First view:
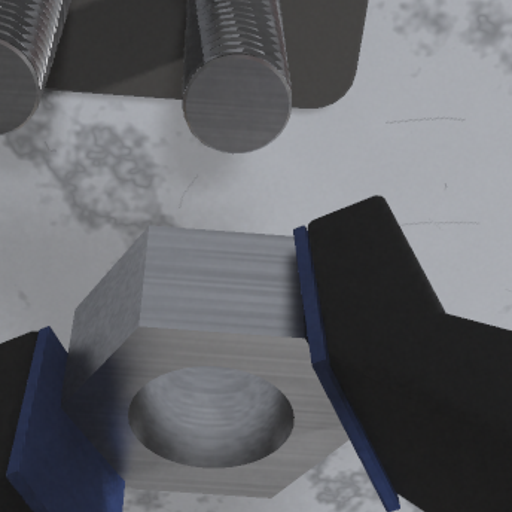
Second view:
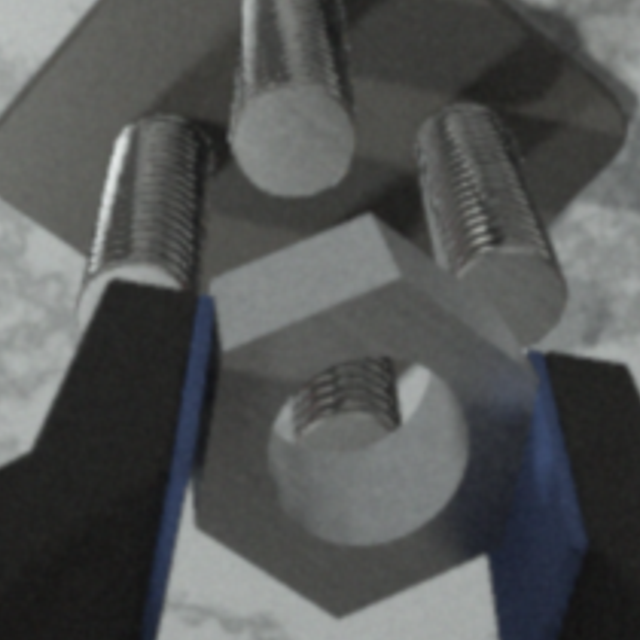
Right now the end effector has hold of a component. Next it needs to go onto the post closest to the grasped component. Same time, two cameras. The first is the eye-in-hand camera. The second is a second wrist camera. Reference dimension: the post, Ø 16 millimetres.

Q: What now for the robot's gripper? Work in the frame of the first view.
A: Swing the component's tail end 10 degrees closer to the camera, pivoting on its leading end. Move the component 3 mm right and 2 mm closer to the camera. Then slide it straight on.
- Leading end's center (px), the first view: [214, 317]
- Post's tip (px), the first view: [237, 106]
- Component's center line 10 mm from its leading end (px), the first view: [212, 391]
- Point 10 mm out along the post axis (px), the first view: [238, 140]
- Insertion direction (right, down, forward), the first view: [0.01, -0.57, 0.82]
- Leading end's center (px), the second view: [341, 369]
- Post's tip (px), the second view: [294, 142]
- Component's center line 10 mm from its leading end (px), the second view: [361, 428]
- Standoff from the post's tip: 46 mm
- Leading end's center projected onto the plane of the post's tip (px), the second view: [327, 141]
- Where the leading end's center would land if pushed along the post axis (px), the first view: [214, 121]
